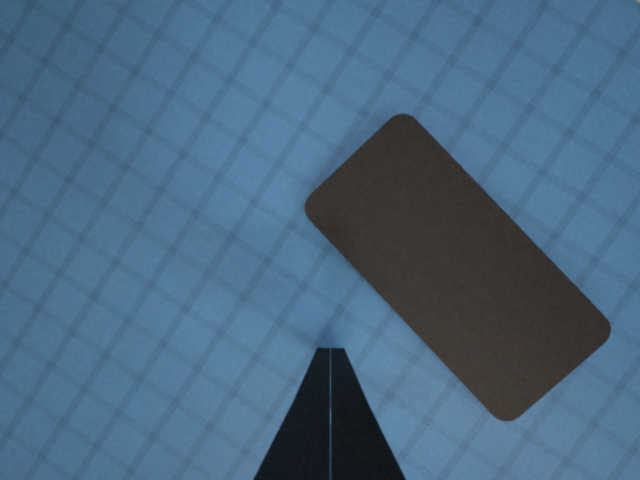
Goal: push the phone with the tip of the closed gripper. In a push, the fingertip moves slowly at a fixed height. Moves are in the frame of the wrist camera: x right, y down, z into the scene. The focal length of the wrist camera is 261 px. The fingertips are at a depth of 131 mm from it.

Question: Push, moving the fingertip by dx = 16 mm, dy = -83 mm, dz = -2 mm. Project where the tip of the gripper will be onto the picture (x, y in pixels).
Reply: (363, 188)

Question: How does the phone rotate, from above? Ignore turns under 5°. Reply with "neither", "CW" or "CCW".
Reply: CW
